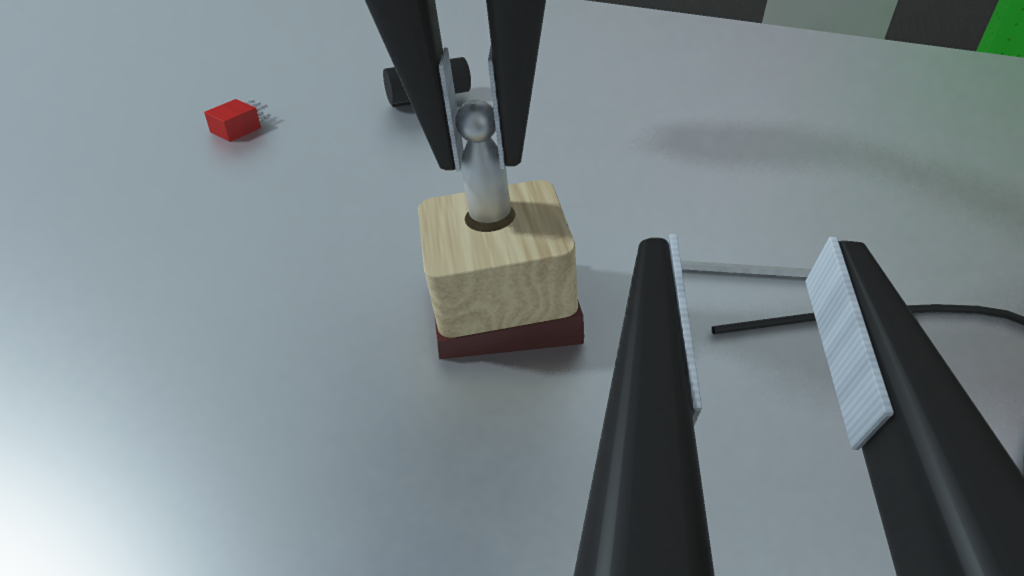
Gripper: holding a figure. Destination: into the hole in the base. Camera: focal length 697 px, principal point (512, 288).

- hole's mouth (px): (489, 216)
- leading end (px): (490, 210)
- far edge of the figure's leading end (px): (488, 198)
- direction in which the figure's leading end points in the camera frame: [0.10, 0.71, 0.70]
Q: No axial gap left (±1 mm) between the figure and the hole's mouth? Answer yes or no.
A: yes
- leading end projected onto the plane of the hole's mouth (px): (490, 212)
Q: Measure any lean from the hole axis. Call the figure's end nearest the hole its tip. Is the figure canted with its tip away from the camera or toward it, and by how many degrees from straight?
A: Tip away from the camera, 4°
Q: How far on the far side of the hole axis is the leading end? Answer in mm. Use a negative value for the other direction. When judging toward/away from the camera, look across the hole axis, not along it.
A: 2.3
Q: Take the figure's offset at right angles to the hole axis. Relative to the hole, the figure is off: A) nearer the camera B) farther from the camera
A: B
